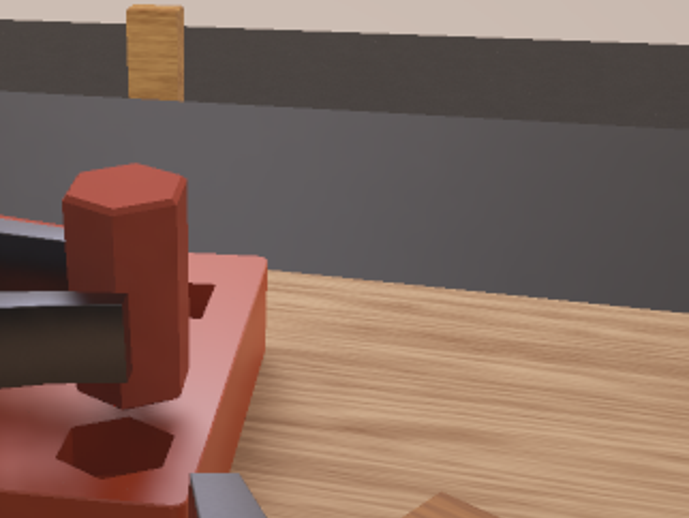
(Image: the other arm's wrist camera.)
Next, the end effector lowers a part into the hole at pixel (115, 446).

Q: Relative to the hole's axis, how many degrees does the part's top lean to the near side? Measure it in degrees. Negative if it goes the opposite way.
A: 3

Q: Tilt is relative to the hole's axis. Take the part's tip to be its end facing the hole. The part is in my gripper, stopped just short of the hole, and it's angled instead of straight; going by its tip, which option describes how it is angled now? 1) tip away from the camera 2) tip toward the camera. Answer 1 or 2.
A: 1
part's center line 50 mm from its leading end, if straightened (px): (126, 186)
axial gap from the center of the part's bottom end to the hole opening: 7.8 mm

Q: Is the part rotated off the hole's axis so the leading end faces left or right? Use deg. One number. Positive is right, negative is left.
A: 0

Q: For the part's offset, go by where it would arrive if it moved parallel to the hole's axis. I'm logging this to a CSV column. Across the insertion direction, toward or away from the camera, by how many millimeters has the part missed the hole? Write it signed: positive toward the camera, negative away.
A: -18.4
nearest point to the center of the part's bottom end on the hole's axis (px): (114, 418)
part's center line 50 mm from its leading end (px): (125, 191)
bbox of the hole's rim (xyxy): [57, 417, 173, 478]
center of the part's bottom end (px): (134, 382)

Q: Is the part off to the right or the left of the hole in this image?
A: The right

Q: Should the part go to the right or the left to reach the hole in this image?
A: The left
